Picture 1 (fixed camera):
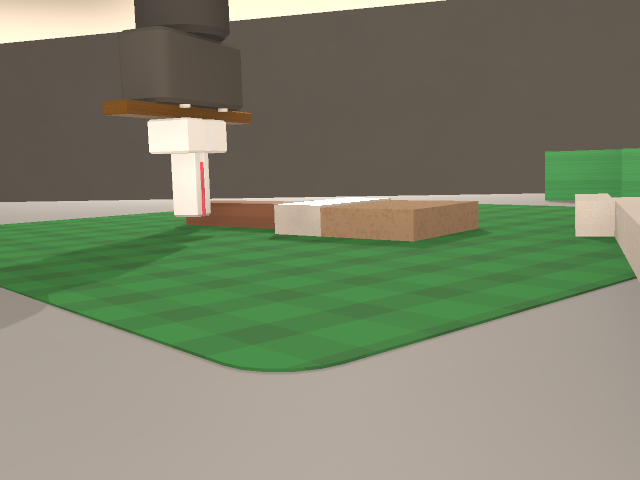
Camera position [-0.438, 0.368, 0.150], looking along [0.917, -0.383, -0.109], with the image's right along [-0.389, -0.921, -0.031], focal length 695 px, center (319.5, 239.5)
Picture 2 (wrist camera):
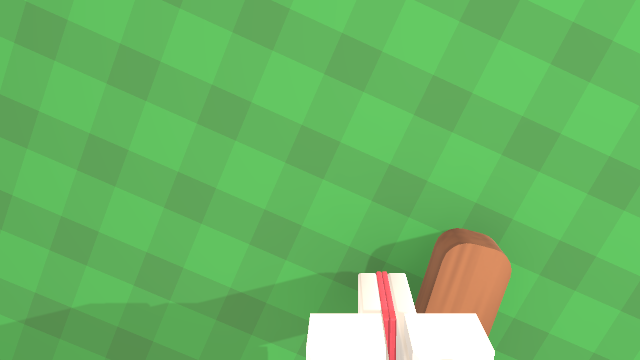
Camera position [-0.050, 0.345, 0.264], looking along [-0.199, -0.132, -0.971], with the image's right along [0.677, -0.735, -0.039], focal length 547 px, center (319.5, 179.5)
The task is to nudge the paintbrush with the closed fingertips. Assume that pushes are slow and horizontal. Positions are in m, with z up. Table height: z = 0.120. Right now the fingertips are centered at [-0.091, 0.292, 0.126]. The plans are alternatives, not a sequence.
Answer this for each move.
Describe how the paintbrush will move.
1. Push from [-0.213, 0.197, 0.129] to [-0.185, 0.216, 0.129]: It slides along with almost no turn.
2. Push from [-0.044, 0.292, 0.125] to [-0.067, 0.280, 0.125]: It slides along with almost no turn.
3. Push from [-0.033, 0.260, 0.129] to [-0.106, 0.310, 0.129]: It slides, and turns counterclockwise by about 35° (seen from above).
